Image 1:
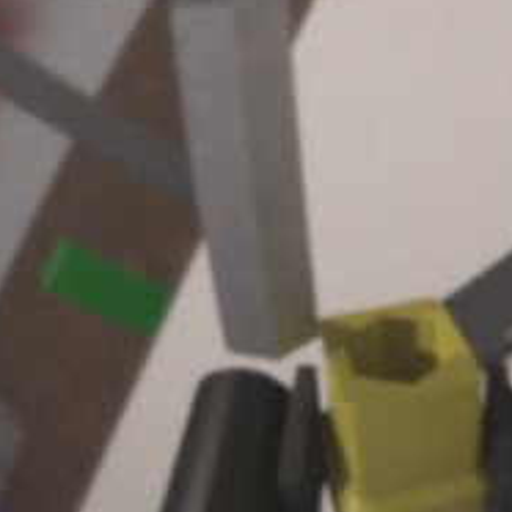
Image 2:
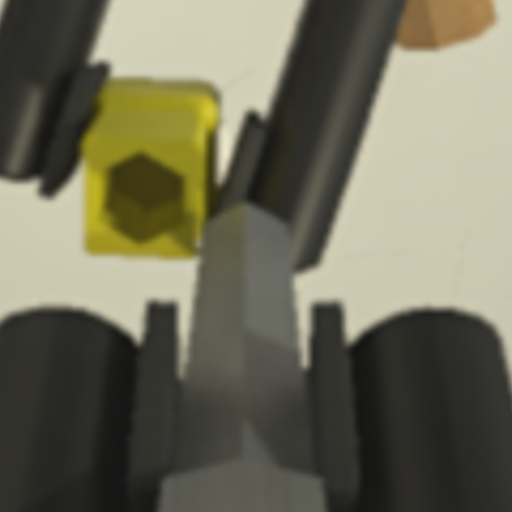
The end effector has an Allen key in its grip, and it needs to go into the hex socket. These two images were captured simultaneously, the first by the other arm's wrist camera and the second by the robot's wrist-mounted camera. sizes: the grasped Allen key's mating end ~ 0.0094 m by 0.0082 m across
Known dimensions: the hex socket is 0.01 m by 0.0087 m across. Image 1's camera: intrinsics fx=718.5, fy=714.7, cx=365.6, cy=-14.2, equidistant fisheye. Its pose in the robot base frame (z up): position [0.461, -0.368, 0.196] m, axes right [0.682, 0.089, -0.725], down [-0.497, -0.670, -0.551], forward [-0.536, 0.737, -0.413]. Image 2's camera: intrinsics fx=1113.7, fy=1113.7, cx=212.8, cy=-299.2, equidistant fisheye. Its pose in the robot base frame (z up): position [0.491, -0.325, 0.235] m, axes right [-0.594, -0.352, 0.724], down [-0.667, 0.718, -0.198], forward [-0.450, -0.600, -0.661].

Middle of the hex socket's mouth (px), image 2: (140, 198)
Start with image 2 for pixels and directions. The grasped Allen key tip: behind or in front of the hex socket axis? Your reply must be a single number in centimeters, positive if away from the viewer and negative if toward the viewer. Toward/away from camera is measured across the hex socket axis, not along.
0.30
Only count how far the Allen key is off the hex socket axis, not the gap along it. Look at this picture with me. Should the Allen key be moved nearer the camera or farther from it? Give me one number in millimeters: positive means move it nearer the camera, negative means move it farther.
+3.0 mm
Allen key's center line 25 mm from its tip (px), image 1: (234, 66)
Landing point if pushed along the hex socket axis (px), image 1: (270, 338)
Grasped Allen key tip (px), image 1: (270, 333)
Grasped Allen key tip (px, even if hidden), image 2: (245, 245)
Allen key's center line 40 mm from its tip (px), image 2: (243, 446)
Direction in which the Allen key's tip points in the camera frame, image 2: [0.03, 0.14, 0.99]
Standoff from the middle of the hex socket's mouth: 0.06 cm
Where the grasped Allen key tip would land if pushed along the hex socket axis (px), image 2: (245, 243)
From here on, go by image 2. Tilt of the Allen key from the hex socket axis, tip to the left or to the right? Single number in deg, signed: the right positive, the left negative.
0
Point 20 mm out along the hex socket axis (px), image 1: (386, 139)
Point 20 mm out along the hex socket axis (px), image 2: (117, 270)
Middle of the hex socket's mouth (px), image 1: (396, 347)
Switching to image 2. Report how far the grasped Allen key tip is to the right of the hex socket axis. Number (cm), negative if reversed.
1.06
